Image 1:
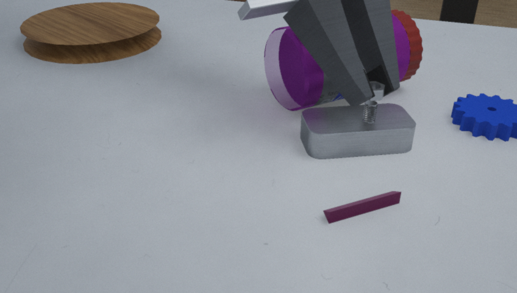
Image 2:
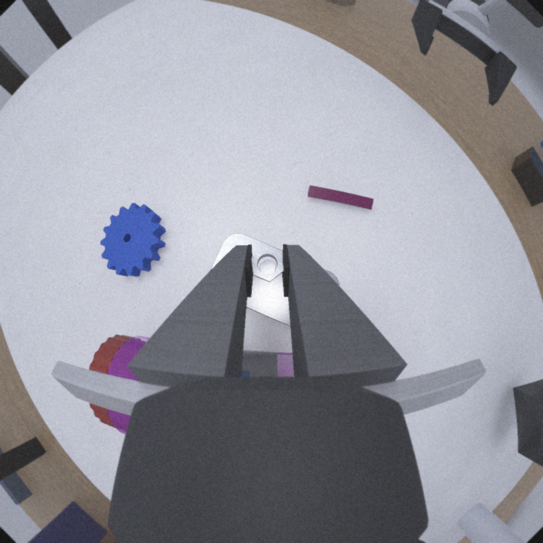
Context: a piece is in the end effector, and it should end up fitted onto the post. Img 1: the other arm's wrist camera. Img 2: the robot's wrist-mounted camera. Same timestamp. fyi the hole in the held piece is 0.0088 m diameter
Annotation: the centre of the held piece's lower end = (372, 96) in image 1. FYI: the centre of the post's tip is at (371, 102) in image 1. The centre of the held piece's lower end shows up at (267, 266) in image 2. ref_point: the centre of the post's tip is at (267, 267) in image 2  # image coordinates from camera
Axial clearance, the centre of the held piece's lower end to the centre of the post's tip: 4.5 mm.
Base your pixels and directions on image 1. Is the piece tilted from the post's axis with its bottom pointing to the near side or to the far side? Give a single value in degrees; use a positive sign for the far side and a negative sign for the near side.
0
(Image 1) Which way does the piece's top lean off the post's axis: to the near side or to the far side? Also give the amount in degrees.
0°
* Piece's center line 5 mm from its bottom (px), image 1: (373, 88)
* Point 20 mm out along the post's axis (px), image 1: (375, 72)
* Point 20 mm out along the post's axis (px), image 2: (267, 260)
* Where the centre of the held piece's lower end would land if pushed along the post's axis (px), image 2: (267, 267)
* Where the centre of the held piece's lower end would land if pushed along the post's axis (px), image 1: (371, 102)
